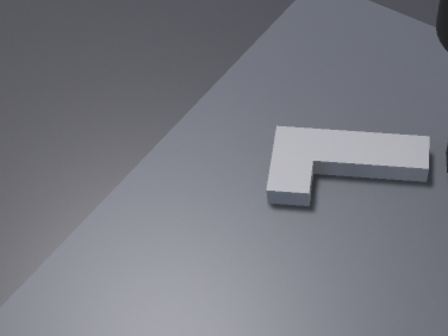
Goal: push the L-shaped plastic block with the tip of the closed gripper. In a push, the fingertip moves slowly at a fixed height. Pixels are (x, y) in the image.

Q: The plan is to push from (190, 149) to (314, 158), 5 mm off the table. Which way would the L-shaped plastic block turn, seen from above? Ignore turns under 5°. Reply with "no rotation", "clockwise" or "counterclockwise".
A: no rotation
